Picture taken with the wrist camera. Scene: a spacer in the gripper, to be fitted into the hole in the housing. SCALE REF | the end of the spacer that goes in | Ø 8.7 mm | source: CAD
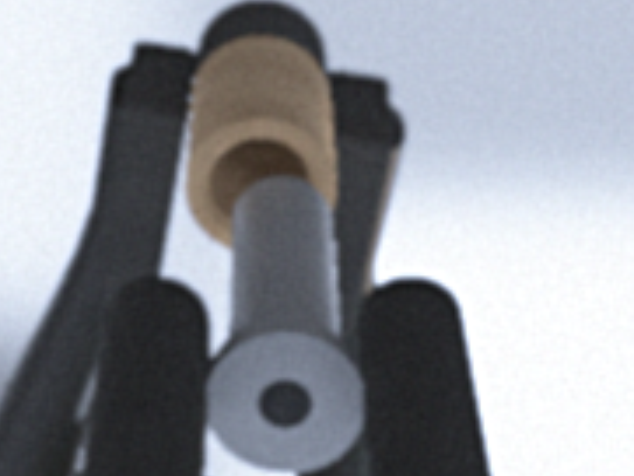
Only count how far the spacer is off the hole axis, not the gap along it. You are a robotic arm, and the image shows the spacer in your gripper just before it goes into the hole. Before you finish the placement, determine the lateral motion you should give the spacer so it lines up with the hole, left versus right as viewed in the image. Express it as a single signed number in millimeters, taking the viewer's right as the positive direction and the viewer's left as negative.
-2 mm

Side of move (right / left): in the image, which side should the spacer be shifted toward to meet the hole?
Left

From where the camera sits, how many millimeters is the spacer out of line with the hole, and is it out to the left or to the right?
2 mm, to the right
